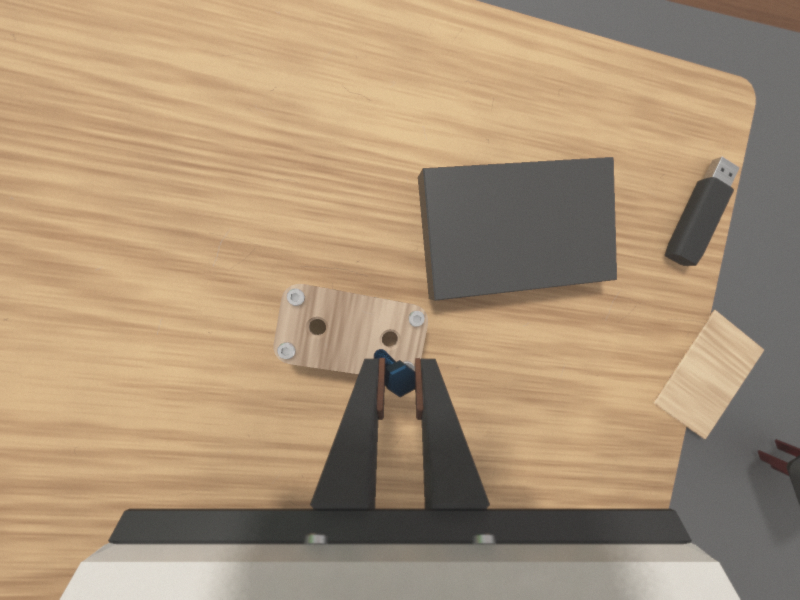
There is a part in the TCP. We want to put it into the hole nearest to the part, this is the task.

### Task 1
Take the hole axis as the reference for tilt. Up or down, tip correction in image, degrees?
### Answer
Down 3°

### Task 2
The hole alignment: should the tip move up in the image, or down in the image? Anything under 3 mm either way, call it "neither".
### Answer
up

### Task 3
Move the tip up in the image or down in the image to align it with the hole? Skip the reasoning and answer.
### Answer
up

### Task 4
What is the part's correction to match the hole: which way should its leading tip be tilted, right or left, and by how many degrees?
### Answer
Right, 12 degrees

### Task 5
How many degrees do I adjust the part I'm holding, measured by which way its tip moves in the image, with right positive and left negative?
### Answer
12°

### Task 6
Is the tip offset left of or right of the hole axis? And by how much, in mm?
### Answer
4.4 mm left

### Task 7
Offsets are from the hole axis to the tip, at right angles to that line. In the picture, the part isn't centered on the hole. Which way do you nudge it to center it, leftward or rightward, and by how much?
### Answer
Rightward, 4.4 mm
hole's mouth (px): [390, 339]
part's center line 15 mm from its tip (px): [391, 368]
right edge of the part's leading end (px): [387, 355]
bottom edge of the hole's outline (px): [390, 348]
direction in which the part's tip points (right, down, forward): [-0.32, -0.12, 0.94]
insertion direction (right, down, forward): [-0.13, -0.08, 0.99]
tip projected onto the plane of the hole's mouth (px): [379, 353]
